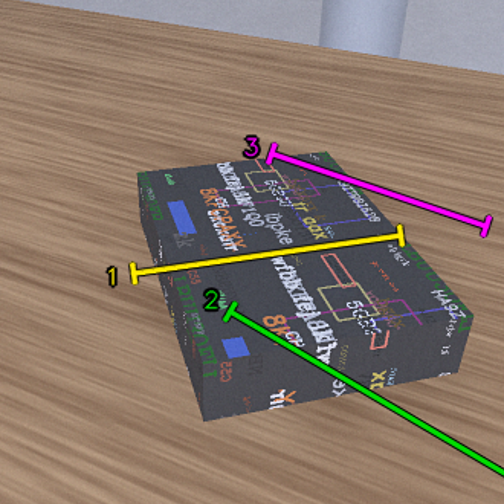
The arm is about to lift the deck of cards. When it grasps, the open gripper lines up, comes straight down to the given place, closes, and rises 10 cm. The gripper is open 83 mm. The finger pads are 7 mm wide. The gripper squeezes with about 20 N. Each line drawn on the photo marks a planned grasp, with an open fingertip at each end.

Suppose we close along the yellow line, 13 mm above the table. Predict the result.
It's held firmly, and lifts cleanly.
